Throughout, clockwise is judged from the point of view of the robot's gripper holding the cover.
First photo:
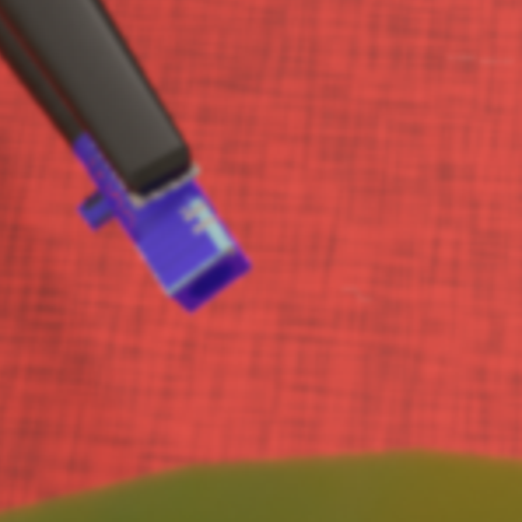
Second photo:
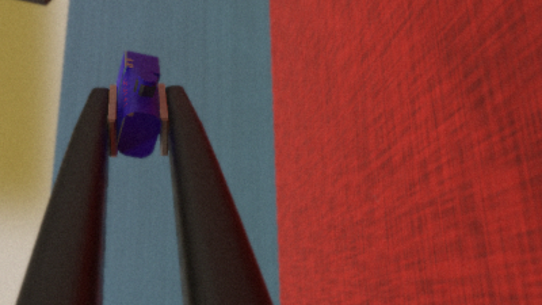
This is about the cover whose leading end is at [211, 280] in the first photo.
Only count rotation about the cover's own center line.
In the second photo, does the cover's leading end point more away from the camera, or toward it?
away
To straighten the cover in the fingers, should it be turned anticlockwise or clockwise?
anticlockwise
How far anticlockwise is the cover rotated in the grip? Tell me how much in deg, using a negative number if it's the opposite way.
-15
